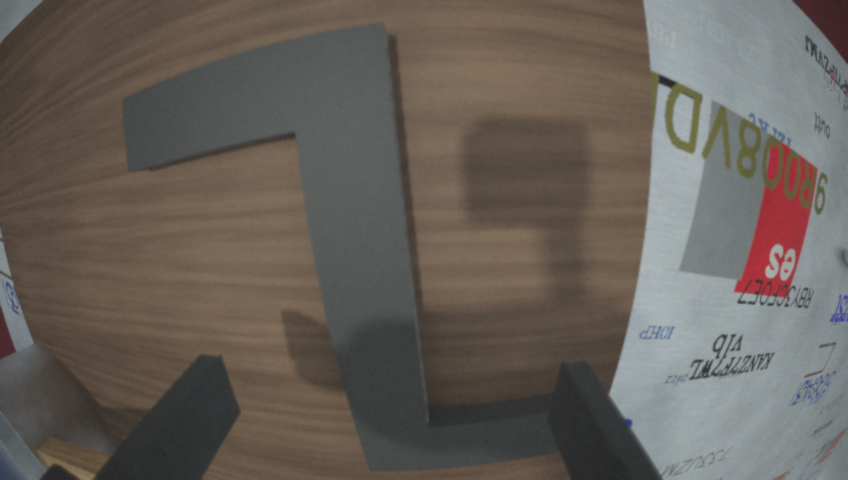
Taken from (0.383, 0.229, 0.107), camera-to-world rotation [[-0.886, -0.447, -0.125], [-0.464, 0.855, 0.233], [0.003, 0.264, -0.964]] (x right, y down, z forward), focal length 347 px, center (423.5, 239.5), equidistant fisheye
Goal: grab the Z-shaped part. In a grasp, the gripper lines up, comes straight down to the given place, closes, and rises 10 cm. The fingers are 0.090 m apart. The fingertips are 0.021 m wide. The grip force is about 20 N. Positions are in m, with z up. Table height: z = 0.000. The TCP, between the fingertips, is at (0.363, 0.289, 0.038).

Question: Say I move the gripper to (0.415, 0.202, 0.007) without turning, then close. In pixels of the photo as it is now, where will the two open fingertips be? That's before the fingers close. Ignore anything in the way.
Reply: (235, 41) and (523, 25)

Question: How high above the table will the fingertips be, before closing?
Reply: 0.007 m

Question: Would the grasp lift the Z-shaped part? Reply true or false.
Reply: false
